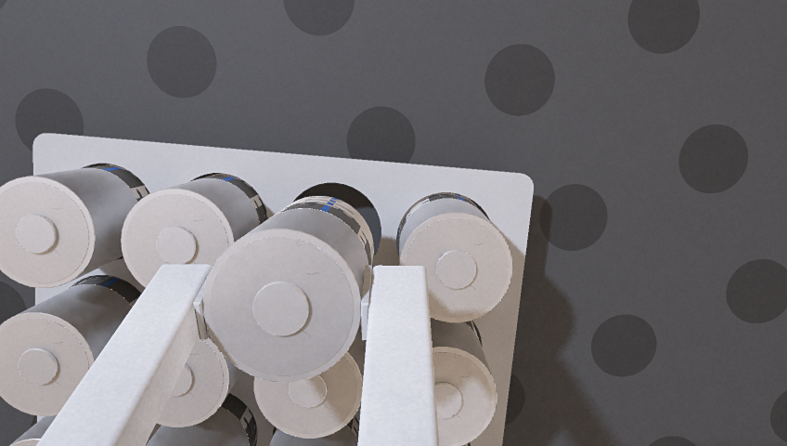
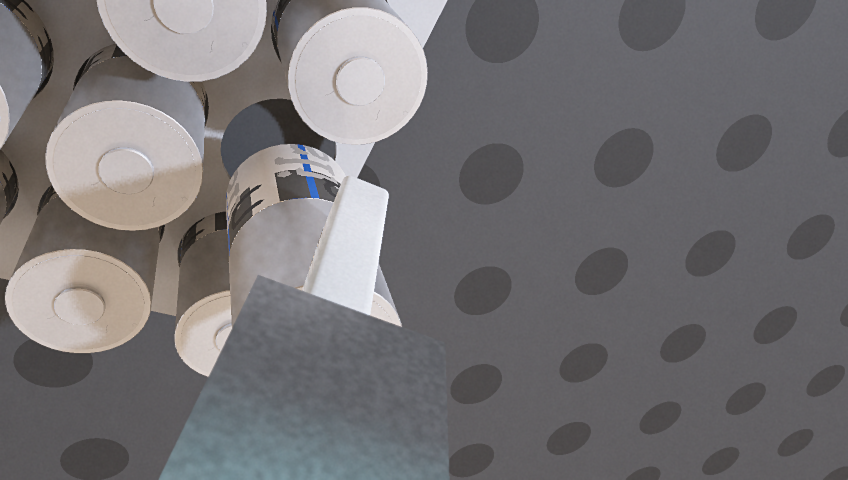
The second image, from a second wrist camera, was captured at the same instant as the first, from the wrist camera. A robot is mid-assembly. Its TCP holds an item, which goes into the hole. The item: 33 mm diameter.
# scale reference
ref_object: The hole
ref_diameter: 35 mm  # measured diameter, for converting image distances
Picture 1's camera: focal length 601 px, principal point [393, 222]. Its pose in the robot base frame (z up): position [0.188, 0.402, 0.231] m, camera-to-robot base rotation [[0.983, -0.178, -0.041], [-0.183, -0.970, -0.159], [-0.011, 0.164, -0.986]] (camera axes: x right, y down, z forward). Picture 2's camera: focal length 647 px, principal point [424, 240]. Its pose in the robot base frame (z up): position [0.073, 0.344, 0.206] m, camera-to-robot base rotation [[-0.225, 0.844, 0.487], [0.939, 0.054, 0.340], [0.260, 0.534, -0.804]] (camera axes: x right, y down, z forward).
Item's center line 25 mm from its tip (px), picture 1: [307, 267]
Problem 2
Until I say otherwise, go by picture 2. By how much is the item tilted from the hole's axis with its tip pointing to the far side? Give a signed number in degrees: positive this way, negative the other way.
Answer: -0.2
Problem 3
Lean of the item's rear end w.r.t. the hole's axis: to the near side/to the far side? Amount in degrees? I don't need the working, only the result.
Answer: 0.2 degrees to the far side
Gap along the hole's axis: 30.3 mm
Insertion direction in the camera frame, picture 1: [0.01, -0.16, 0.99]
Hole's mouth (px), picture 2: [279, 152]
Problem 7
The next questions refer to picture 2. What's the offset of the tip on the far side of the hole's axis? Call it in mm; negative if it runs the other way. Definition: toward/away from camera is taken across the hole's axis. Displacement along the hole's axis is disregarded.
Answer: -0.3
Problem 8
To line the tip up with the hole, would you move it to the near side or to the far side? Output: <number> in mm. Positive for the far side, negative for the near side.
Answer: 0.3
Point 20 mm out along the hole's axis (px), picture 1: [325, 242]
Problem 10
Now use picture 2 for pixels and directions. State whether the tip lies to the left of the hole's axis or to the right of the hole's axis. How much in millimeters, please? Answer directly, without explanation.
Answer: 0.2 mm right
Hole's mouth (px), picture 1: [332, 231]
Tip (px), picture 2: [289, 199]
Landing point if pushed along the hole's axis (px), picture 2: [280, 152]
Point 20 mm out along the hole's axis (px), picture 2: [285, 183]
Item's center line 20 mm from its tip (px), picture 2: [297, 239]
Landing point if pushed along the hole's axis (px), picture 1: [331, 231]
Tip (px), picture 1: [320, 249]
